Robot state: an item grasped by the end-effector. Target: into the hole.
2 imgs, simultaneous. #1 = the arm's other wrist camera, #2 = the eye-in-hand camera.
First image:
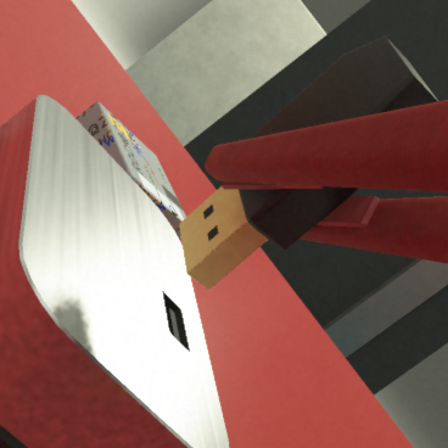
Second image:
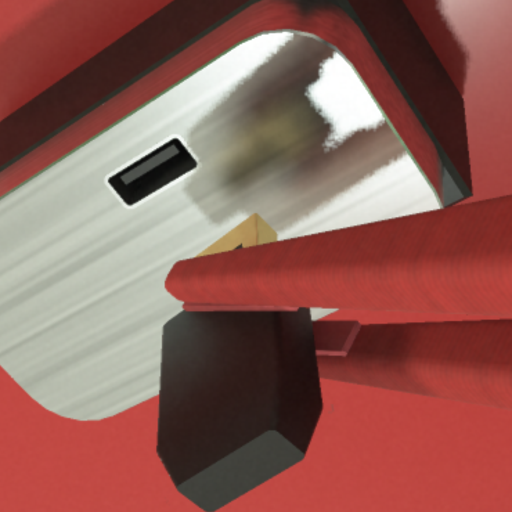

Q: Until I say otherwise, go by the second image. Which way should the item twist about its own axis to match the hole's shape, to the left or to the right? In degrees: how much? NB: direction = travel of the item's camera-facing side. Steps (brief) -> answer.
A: Across its leading end, its midline runs from [197, 272] to [266, 222]
Matched to the hole, that would run from [194, 270] to [269, 224]
So it's rolled about 5° to the left
So: right, 5 degrees
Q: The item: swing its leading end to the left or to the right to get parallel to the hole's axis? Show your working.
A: Leading end at [231, 247]
30 mm back along its center line: [237, 407]
If it were straight, that would be at [191, 398]
The difference has a component of 46.2 px to the right
At about 9.32 px/mm, that's 46.2 / 9.32 = 5.0 mm
Its tail end leans asin(5.0 / 30) = 10° that way, so its leading end points to the left
So: right
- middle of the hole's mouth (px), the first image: [175, 320]
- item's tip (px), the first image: [192, 256]
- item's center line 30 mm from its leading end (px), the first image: [355, 115]
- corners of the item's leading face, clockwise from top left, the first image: [177, 223], [199, 240], [208, 291], [185, 274]
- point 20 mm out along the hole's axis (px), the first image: [278, 243]
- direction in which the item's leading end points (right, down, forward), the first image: [-0.72, 0.63, 0.28]
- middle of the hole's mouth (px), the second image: [152, 172]
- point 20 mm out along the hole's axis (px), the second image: [119, 250]
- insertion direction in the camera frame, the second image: [0.17, -0.59, 0.79]
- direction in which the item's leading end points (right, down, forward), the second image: [0.01, -0.62, 0.78]
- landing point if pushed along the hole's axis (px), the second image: [242, 206]
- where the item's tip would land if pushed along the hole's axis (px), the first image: [133, 301]
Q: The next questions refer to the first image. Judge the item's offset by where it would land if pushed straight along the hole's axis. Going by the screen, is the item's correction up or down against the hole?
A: The correction is down on the screen.
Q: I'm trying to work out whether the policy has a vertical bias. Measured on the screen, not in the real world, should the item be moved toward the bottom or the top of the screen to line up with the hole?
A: Bottom
